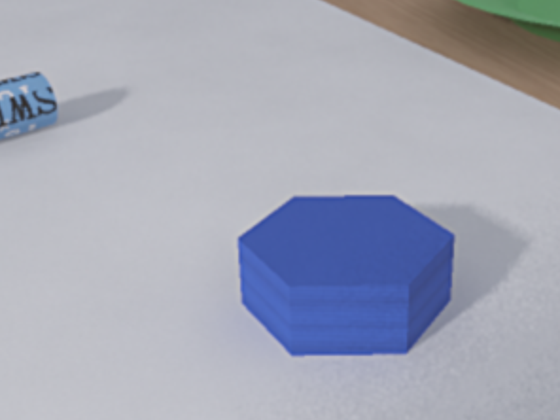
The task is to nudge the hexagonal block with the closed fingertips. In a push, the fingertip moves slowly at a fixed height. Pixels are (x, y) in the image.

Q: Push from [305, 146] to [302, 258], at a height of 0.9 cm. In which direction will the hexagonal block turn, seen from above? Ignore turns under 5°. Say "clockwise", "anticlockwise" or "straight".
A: anticlockwise
